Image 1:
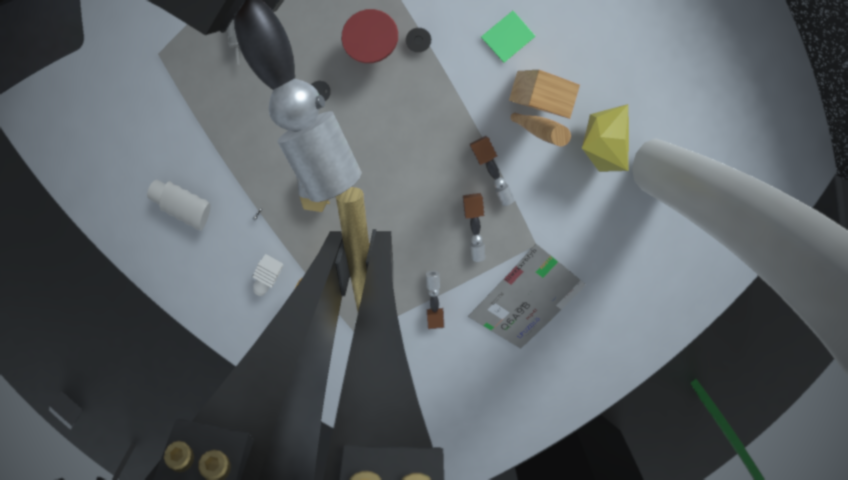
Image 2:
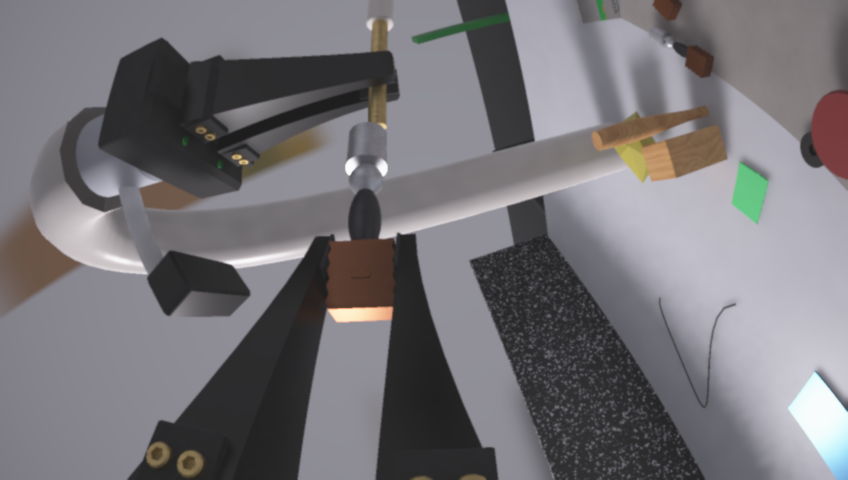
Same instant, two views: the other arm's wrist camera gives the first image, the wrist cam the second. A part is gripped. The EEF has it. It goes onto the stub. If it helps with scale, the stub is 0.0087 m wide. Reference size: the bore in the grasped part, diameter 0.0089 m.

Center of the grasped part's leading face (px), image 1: (335, 184)
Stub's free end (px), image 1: (349, 194)
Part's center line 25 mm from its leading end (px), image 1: (296, 109)
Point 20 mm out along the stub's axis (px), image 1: (341, 135)
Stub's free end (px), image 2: (376, 126)
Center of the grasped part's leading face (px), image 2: (368, 135)
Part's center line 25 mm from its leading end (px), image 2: (366, 178)
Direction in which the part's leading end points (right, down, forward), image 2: [-0.06, -0.87, 0.49]
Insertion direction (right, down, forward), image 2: [-0.03, -0.98, 0.18]
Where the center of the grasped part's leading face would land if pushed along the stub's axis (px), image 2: (368, 124)
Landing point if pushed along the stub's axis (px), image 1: (337, 201)
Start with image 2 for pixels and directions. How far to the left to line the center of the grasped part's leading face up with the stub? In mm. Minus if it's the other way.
-4.0
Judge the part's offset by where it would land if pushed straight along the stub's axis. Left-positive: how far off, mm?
4.0 mm
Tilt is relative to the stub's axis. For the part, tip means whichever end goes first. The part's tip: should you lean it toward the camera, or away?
toward
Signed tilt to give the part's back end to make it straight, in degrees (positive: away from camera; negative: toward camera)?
+19.3°
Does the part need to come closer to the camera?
No.
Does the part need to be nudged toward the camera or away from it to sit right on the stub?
Away from it
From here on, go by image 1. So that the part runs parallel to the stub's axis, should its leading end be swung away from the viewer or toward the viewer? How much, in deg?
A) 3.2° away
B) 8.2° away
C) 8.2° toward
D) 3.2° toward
B
